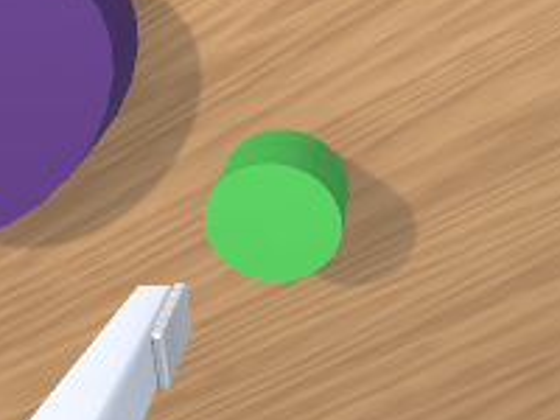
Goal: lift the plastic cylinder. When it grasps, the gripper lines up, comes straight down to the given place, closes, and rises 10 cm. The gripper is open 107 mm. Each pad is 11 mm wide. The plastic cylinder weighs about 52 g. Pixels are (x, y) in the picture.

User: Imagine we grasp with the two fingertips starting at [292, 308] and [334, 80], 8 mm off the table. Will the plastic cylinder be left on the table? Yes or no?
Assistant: No
